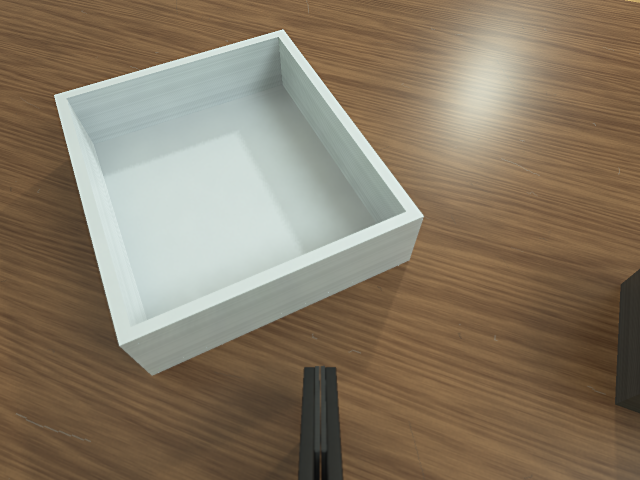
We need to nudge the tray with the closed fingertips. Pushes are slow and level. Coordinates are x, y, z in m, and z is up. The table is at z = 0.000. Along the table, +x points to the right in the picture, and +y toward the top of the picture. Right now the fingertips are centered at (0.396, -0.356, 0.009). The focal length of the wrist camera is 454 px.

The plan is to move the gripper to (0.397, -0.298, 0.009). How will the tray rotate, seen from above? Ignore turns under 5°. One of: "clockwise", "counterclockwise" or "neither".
counterclockwise

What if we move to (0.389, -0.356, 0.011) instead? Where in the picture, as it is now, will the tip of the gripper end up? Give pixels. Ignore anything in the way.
(296, 399)

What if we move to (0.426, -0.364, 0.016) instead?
(430, 424)

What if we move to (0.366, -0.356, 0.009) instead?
(217, 400)
